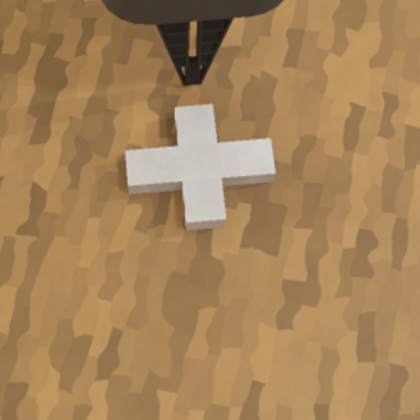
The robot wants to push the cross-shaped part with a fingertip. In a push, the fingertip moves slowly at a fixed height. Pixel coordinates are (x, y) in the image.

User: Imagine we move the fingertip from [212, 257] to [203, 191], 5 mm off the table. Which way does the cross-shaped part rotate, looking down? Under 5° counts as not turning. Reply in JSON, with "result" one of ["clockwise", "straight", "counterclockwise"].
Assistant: {"result": "straight"}

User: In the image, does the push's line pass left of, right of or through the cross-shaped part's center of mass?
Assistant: Through it

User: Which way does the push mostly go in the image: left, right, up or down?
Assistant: up
